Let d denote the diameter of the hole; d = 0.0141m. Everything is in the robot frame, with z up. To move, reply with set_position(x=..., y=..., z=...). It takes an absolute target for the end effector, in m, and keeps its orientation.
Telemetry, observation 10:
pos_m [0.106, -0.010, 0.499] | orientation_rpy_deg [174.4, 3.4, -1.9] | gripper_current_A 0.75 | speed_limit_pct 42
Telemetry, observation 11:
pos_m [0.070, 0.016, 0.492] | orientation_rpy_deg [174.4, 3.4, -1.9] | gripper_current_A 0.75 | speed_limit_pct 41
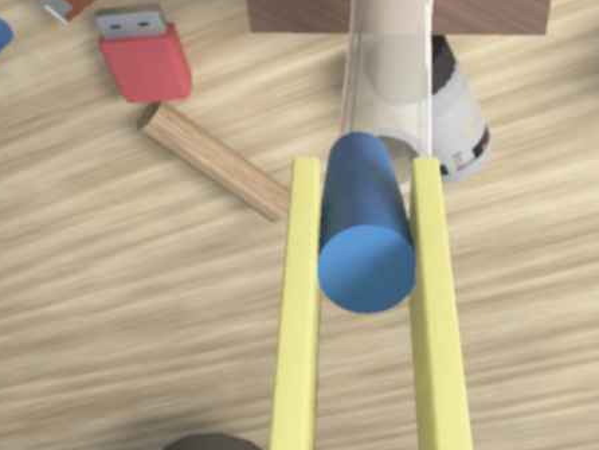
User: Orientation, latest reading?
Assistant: [174.4, 3.4, -1.9]

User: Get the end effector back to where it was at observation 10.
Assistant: set_position(x=0.106, y=-0.010, z=0.499)

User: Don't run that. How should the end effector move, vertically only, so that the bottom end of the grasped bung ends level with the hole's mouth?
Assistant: set_position(x=0.070, y=0.016, z=0.488)
